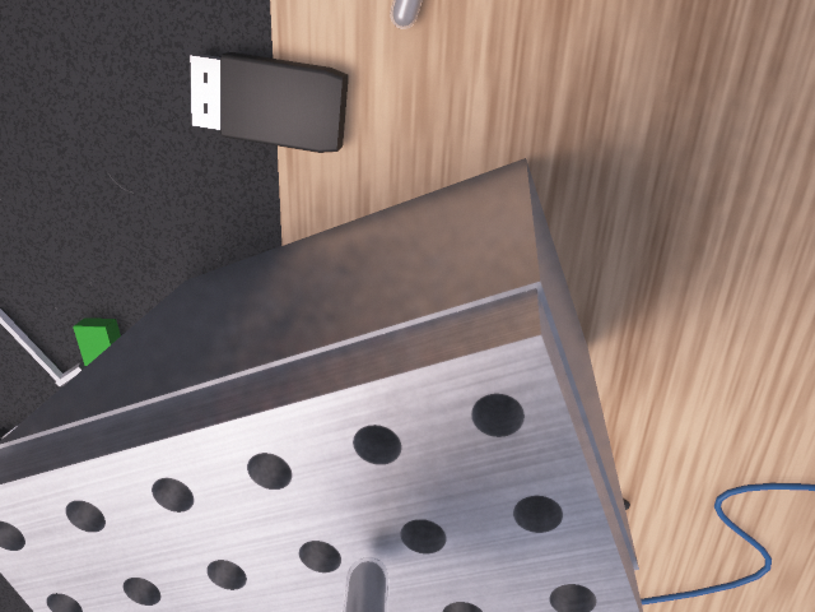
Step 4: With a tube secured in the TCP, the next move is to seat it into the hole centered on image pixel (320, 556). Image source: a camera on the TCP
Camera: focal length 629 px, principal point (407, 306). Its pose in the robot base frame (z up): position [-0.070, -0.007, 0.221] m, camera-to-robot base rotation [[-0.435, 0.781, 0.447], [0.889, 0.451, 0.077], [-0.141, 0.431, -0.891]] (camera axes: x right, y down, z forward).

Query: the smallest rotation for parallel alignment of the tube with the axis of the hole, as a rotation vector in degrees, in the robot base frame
[7, 2, 0]
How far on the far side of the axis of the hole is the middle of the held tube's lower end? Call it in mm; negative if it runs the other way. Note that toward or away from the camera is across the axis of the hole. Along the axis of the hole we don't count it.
-6.7
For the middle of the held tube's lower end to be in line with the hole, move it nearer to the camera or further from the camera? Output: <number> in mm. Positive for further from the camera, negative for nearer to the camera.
6.7
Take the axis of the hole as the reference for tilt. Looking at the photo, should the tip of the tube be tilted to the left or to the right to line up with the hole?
To the right.
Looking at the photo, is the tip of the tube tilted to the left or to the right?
To the left.
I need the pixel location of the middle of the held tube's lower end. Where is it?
(369, 562)
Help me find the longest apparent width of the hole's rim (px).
44
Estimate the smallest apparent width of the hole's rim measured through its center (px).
31
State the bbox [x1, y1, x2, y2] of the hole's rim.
[298, 540, 341, 572]
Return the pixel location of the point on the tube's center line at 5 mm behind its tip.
(367, 583)
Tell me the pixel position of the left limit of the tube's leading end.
(360, 560)
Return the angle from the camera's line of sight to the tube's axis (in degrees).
49
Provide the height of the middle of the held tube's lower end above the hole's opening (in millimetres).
3.4
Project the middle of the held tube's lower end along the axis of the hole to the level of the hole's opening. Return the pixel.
(372, 549)
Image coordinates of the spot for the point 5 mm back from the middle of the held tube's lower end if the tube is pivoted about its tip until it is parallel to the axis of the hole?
(364, 582)
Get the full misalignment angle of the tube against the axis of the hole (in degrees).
7
